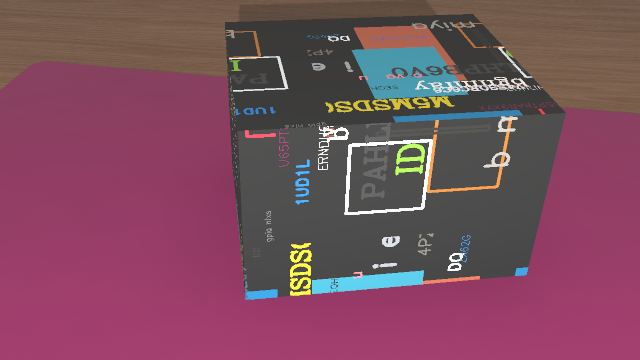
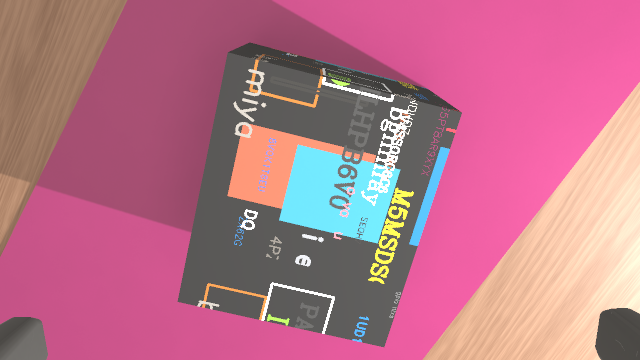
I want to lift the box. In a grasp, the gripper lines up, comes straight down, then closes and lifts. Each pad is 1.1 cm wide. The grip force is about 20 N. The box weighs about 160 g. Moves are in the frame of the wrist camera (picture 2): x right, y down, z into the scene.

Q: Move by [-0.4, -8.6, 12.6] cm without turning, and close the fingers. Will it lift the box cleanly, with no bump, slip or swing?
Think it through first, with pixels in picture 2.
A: Open fingertips: [187, 43] and [434, 40]
Their height above the table: 3.8 cm
Way in: clear.
The fingers overlap it by 3.0 cm from their tips.
They meet a corner or a slope.
That's too steep for friction to hold.
Answer: No

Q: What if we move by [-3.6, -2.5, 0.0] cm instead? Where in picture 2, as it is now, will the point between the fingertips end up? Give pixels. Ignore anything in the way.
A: [128, 200]
